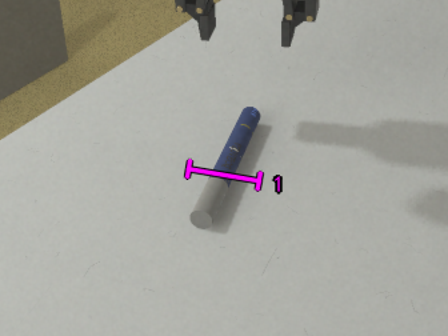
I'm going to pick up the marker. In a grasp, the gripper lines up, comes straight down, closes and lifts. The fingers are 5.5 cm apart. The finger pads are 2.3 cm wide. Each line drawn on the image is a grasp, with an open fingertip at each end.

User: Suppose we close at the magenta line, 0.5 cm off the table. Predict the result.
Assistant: It's held firmly, and lifts cleanly.
